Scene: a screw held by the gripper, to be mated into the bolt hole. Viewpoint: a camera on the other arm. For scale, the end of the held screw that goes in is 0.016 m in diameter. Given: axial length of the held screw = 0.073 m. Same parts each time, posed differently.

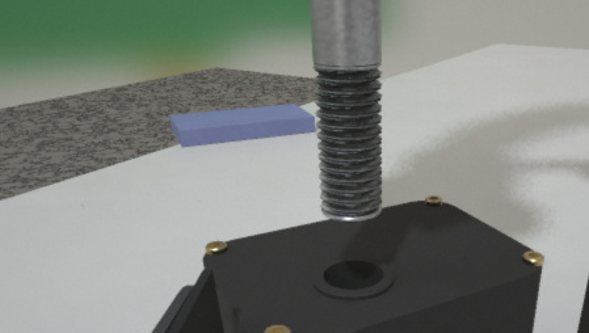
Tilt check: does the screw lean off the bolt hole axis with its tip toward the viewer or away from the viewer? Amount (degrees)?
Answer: 0 deg
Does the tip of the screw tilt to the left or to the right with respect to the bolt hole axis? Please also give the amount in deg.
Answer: 0 deg
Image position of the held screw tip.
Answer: (351, 210)

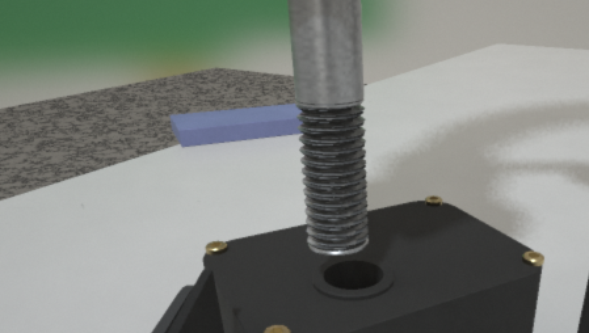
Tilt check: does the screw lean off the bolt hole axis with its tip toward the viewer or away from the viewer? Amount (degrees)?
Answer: 2 deg toward
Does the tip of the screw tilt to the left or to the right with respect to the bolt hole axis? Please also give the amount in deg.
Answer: 1 deg right
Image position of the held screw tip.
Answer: (338, 244)

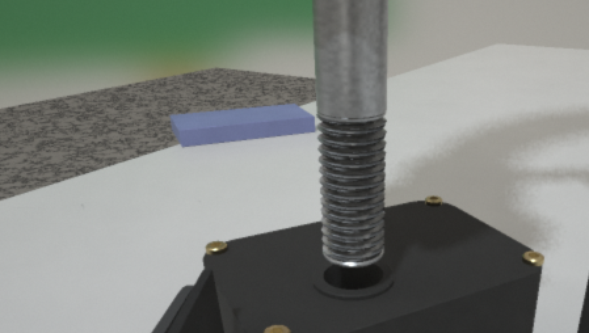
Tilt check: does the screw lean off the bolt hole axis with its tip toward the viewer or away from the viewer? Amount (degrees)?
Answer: 2 deg away
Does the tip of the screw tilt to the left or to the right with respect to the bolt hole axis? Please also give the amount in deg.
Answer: 1 deg left
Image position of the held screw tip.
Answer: (353, 253)

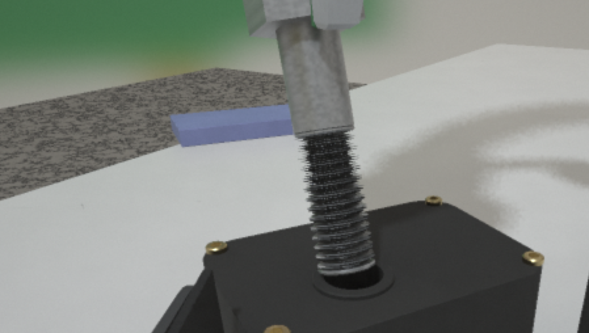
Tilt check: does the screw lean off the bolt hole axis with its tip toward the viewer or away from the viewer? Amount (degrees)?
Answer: 16 deg toward
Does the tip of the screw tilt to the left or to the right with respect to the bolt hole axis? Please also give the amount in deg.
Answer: 7 deg right
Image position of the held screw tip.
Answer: (347, 268)

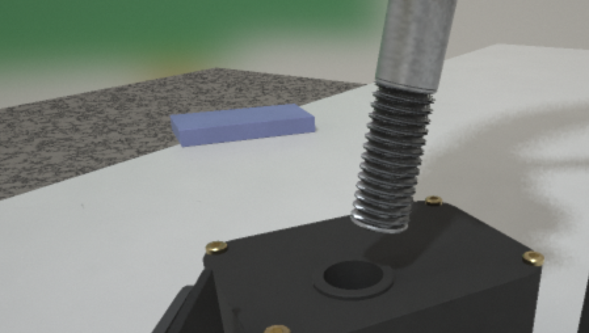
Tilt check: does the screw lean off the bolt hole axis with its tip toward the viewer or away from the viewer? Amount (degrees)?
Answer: 4 deg toward
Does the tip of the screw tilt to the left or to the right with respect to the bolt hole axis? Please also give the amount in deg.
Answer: 11 deg left
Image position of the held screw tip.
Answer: (378, 223)

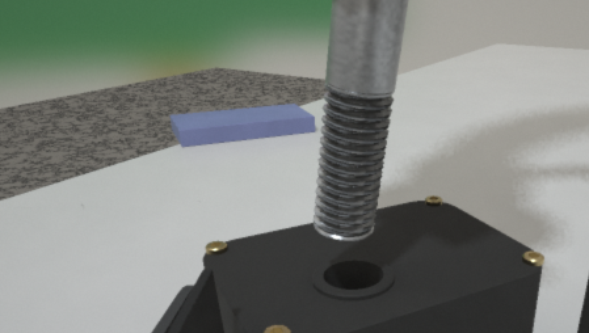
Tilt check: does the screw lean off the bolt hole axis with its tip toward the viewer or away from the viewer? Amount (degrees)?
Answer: 5 deg away
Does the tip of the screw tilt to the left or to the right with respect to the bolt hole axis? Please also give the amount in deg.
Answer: 8 deg left
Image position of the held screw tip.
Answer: (343, 227)

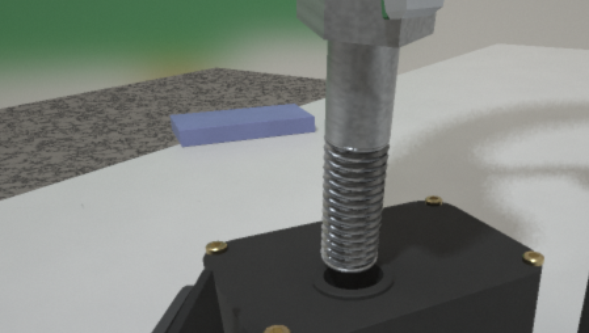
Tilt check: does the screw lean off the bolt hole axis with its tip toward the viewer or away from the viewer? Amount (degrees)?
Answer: 11 deg away
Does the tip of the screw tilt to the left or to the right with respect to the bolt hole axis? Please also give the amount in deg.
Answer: 5 deg left
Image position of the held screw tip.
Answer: (349, 256)

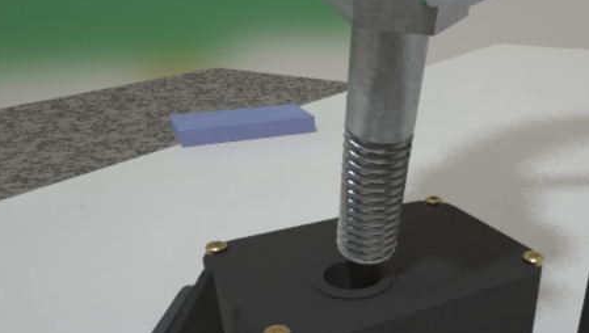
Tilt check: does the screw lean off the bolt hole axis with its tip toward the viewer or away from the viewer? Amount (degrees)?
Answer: 15 deg away
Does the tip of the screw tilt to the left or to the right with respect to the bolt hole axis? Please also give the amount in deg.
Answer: 5 deg left
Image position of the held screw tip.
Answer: (366, 245)
